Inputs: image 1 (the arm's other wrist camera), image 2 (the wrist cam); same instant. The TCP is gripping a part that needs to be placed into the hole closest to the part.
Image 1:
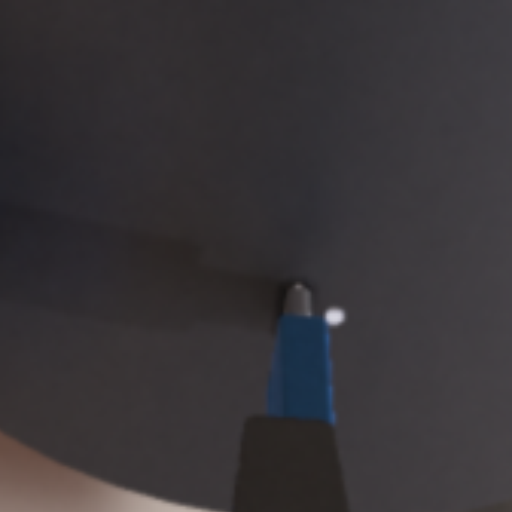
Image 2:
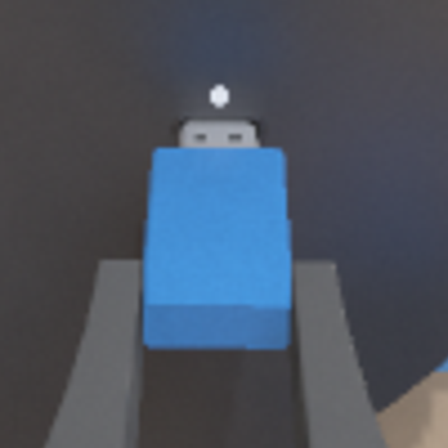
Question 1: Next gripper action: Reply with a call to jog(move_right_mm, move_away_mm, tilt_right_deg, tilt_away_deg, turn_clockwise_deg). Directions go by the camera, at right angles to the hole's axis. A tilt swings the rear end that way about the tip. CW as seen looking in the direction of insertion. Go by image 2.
jog(0.1, -0.1, 0, 0, 0)
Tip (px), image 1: (294, 311)
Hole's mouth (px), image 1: (294, 311)
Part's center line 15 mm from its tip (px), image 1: (297, 411)
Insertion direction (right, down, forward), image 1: [-0.01, -0.50, 0.87]
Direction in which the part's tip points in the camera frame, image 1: [-0.01, -0.50, 0.87]
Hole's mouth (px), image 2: (219, 130)
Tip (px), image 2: (218, 131)
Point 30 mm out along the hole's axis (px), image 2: (218, 302)
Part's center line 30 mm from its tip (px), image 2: (216, 304)
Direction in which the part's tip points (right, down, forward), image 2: [0.03, -0.49, 0.87]
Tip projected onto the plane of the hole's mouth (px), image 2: (218, 131)
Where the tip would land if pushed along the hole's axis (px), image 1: (294, 310)
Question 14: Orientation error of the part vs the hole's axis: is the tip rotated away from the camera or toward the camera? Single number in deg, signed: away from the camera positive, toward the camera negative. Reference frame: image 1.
0
